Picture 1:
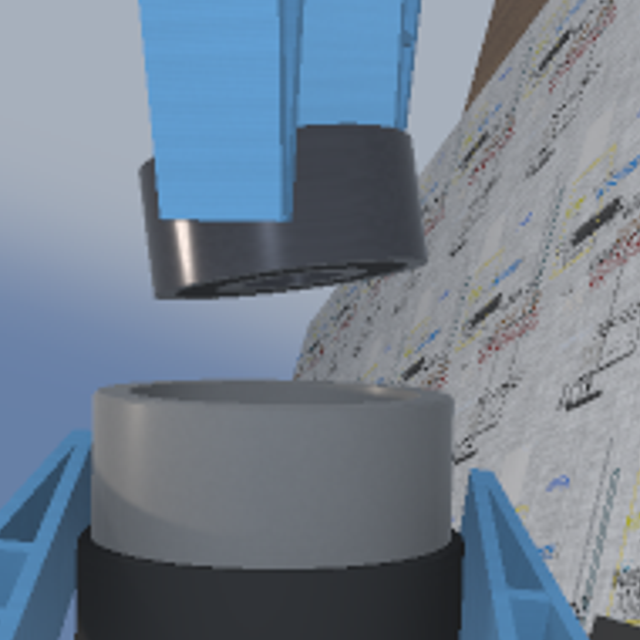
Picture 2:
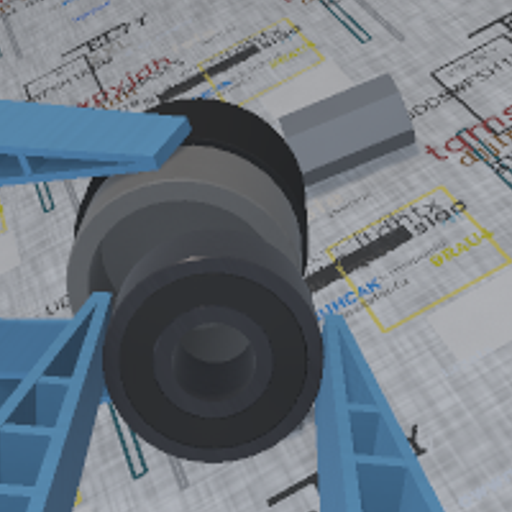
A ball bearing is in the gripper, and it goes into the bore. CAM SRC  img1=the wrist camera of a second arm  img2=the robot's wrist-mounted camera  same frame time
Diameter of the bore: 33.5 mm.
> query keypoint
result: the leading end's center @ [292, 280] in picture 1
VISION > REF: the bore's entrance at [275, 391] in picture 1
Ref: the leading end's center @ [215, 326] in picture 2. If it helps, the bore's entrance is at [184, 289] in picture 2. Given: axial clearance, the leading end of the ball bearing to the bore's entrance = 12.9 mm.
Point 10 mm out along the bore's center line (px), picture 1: [277, 304]
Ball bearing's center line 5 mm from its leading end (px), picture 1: [286, 239]
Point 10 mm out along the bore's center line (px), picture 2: [180, 317]
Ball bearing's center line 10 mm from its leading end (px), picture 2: [214, 349]
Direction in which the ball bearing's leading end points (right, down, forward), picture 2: [-0.04, -0.24, 0.97]
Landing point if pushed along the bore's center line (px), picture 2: [218, 289]
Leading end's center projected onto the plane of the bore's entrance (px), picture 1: [289, 388]
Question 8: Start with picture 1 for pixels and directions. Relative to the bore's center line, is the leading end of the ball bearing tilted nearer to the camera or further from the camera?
Nearer
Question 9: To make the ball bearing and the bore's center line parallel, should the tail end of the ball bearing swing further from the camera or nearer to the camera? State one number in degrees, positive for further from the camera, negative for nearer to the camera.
-5
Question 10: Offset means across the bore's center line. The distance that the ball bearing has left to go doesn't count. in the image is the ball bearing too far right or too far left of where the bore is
too far right
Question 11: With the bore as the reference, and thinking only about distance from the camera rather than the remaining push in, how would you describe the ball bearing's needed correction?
Closer to the camera
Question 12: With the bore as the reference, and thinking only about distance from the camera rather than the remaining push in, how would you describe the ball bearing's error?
Further from the camera than the target
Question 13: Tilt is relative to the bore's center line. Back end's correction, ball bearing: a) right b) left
a
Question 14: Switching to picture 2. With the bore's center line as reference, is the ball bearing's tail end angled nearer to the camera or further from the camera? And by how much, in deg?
10° nearer
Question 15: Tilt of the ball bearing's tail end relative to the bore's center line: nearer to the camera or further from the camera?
Nearer
